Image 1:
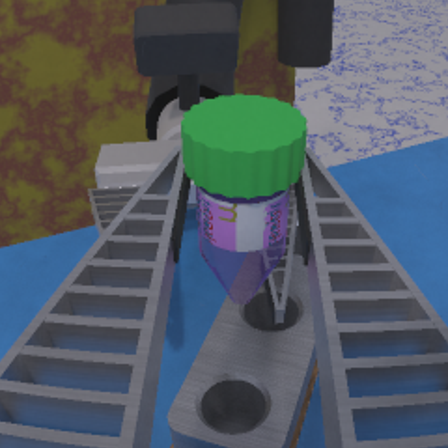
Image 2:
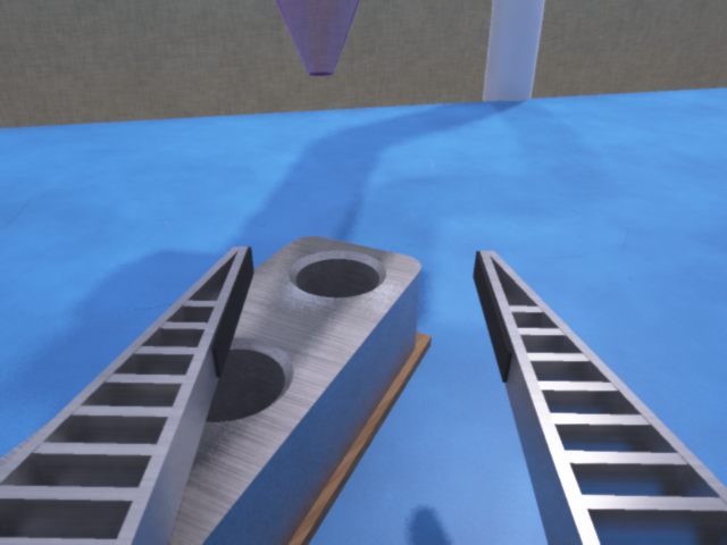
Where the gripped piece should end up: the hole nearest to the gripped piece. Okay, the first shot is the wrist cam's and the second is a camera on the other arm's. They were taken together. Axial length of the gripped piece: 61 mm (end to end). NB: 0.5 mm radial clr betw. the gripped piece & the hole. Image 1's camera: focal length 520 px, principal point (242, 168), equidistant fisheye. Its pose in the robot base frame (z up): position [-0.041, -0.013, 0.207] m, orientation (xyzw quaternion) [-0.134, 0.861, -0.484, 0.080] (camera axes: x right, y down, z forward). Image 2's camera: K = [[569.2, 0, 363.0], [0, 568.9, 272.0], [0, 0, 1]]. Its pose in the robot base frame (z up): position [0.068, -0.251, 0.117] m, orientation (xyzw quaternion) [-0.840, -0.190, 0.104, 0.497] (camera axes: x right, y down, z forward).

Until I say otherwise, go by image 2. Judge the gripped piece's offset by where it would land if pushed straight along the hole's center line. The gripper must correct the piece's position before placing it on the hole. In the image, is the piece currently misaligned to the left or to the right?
To the left
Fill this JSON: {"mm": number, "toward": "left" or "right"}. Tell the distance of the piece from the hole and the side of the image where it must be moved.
{"mm": 3.8, "toward": "right"}
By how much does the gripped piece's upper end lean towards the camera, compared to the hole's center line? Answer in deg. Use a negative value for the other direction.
-1
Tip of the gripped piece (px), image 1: (241, 297)
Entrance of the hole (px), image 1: (233, 402)
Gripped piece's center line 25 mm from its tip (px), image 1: (242, 236)
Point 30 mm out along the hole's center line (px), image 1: (231, 355)
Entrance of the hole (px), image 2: (337, 272)
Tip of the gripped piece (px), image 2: (320, 74)
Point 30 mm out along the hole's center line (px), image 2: (336, 177)
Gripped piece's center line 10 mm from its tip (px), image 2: (319, 30)
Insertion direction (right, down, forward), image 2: [-0.01, 0.87, 0.48]
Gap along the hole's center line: 57.4 mm
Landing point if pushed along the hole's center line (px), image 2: (325, 274)
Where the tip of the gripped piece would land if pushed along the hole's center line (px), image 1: (242, 399)
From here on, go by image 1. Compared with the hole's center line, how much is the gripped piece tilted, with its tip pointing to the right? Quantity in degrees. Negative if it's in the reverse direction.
-1
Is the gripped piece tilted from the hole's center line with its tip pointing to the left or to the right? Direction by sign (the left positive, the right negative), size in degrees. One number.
1
